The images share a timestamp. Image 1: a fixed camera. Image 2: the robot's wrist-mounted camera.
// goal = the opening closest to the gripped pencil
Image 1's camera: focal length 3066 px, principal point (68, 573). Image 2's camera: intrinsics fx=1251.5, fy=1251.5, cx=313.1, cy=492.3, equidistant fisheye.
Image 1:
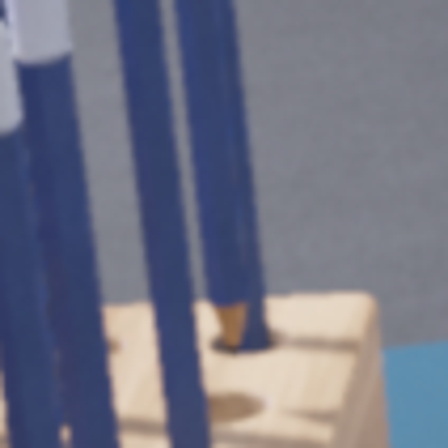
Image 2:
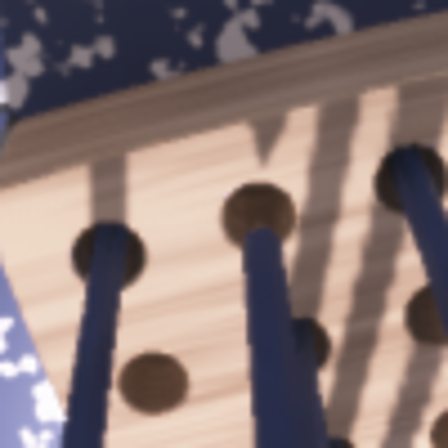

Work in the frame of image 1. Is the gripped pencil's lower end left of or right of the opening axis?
right
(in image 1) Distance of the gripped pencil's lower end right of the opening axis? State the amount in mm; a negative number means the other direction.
2.6
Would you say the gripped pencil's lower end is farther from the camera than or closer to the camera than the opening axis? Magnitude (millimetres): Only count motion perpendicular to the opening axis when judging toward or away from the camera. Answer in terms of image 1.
closer, 0.9 mm
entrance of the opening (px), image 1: (224, 406)
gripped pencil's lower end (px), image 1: (234, 357)
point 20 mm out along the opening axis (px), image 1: (211, 292)
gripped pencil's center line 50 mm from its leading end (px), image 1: (202, 60)
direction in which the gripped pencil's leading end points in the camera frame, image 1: [0.12, 0.90, 0.41]
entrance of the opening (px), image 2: (259, 217)
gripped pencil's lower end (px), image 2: (259, 222)
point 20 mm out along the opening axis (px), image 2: (263, 262)
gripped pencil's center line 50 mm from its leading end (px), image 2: (272, 355)
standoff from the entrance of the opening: 8.7 mm
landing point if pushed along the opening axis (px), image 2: (257, 204)
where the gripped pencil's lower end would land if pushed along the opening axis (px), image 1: (239, 406)
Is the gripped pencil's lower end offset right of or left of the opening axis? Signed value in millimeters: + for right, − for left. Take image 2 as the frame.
0.0
